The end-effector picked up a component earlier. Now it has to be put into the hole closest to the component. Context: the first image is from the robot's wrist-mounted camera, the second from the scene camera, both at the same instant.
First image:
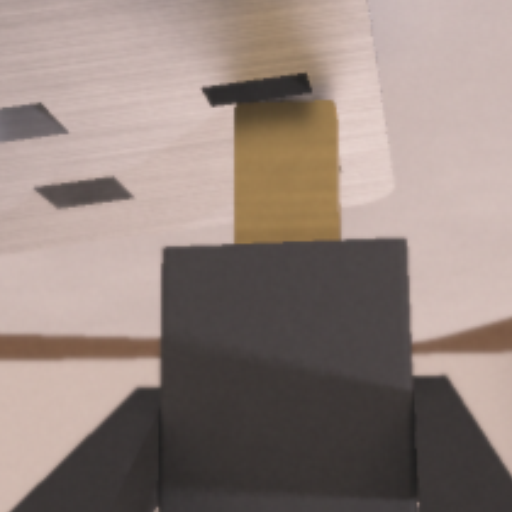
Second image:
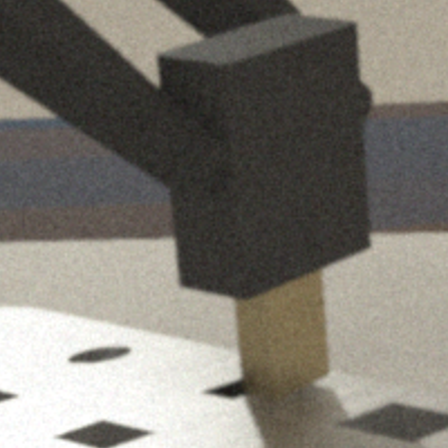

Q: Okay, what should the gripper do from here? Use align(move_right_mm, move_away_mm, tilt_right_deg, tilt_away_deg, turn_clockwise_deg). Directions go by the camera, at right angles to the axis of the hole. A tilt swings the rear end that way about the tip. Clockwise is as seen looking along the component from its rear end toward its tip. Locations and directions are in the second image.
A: align(-6.0, 1.8, 3, 4, -2)
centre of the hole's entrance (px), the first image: [257, 90]
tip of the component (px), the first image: [287, 110]
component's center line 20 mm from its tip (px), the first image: [289, 277]
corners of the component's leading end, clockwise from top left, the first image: [237, 103], [332, 99], [335, 116], [243, 120]
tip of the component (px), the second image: [286, 384]
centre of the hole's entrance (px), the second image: [243, 386]
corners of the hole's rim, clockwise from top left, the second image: [198, 392], [254, 373], [288, 381], [232, 400]
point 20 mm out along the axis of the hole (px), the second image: [240, 247]
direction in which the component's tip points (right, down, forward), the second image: [0.06, 0.92, 0.40]
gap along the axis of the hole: 0.7 mm
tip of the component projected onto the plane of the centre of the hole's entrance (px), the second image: [286, 389]
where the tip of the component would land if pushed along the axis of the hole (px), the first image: [286, 104]
